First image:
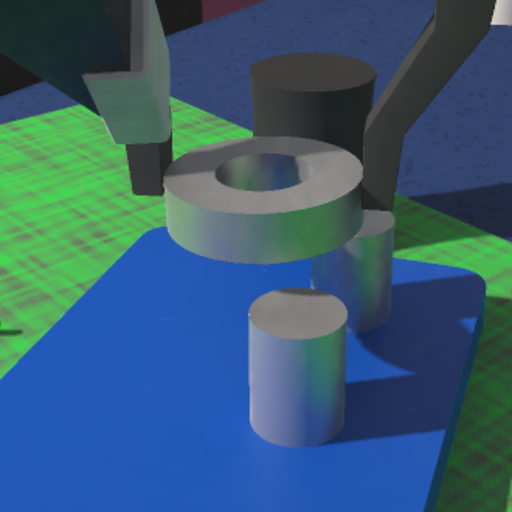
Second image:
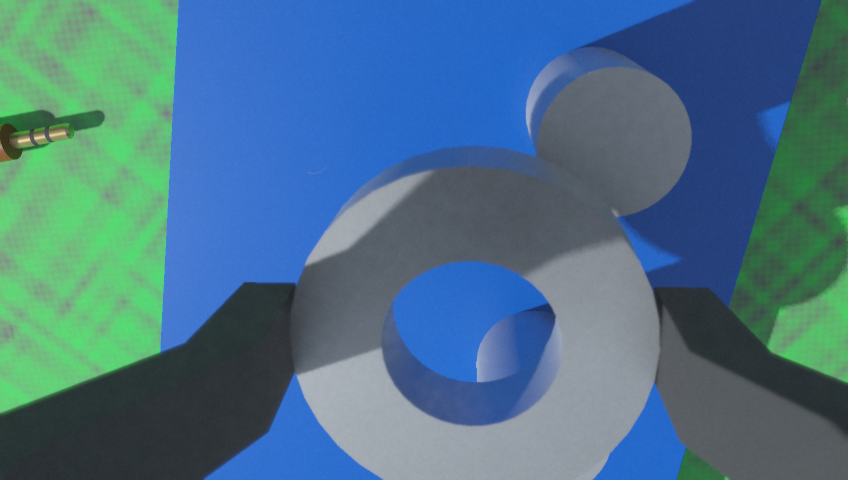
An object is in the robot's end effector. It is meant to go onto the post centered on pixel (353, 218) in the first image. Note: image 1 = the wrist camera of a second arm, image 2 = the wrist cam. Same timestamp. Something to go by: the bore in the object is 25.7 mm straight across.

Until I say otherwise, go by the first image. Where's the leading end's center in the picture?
(265, 218)
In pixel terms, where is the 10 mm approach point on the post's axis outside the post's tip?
(354, 186)
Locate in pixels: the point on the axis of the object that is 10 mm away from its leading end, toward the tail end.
(264, 184)
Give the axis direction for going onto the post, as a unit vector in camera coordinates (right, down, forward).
[-0.01, 0.93, 0.37]
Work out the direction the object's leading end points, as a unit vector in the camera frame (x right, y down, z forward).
[0.03, 0.93, 0.36]
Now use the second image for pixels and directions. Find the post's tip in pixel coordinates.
(613, 144)
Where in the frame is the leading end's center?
(474, 309)
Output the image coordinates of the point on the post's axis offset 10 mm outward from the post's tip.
(624, 158)
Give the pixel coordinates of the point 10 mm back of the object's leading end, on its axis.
(471, 335)
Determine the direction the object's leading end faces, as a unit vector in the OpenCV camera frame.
[0.10, -0.32, 0.94]
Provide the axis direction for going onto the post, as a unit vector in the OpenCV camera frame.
[0.06, -0.33, 0.94]
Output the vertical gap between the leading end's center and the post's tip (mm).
10 mm
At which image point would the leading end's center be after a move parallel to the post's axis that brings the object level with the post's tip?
(474, 285)
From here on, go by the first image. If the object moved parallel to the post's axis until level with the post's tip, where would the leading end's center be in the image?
(265, 252)
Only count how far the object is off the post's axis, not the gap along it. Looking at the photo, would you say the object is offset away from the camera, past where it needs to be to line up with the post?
No
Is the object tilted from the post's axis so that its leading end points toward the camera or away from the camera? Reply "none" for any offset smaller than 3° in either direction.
none
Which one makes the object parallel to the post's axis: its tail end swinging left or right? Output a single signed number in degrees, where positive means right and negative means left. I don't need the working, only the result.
2
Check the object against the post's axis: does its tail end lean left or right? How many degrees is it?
left, 2°
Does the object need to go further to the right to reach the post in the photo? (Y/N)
Y
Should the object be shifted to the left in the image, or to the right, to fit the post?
It should be shifted to the right.
